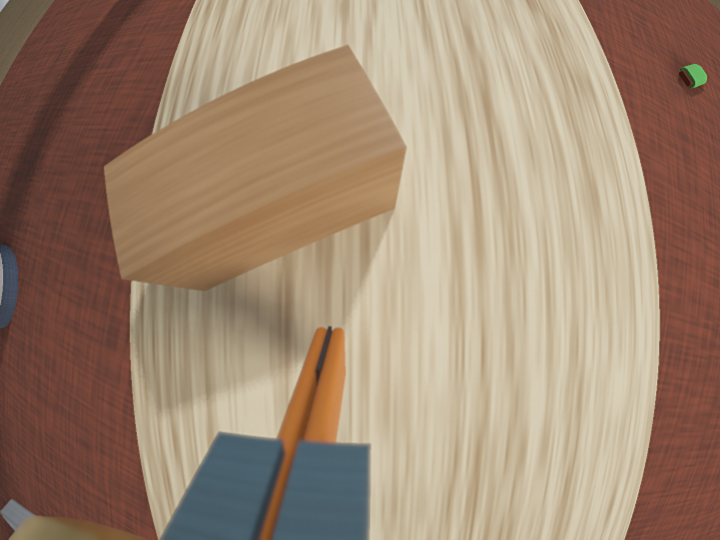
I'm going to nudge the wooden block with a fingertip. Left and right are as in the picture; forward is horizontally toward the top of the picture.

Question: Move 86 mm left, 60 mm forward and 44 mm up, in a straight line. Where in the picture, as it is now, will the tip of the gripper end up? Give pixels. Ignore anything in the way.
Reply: (100, 187)

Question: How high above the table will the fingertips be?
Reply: 57 mm

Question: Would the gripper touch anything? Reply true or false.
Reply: true
